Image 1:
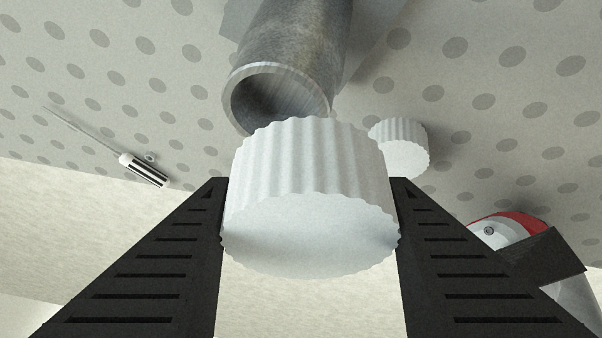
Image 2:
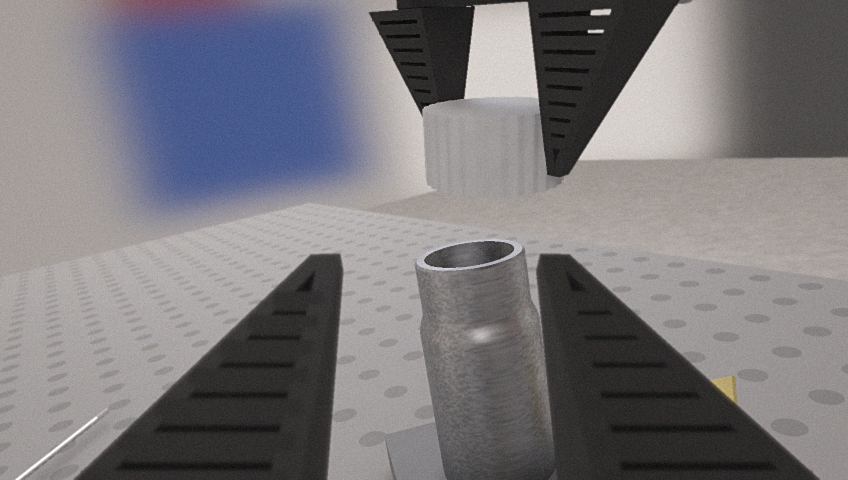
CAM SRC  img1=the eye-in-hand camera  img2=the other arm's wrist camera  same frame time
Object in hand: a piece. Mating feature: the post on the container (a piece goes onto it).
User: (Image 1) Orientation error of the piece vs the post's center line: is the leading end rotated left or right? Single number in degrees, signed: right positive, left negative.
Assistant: -9
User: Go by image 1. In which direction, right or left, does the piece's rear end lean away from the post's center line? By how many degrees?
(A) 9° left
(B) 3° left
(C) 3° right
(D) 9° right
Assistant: D
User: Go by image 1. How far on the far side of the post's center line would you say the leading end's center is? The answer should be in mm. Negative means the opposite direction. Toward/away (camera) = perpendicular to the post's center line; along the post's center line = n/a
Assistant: -5.0
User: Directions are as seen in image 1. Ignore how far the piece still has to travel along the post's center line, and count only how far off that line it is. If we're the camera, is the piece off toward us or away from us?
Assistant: toward us
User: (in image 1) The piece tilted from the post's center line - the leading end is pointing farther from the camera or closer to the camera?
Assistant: Farther
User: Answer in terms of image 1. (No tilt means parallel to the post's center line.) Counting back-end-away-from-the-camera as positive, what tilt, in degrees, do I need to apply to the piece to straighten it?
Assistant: 2 degrees
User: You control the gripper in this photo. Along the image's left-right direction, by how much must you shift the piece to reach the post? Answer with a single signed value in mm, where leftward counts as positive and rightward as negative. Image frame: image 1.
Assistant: +15.9 mm
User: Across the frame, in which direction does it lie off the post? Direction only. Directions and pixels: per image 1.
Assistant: right
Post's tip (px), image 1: (274, 112)
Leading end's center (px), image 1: (308, 173)
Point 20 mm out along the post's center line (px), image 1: (261, 152)
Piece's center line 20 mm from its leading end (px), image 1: (309, 232)
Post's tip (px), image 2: (468, 253)
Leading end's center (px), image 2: (493, 178)
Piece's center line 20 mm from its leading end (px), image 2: (493, 117)
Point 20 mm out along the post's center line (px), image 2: (461, 199)
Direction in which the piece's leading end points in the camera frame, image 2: [0.05, 0.94, 0.35]
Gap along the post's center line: 27.5 mm
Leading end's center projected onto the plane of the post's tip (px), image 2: (504, 257)
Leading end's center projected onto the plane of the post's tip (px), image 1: (320, 114)
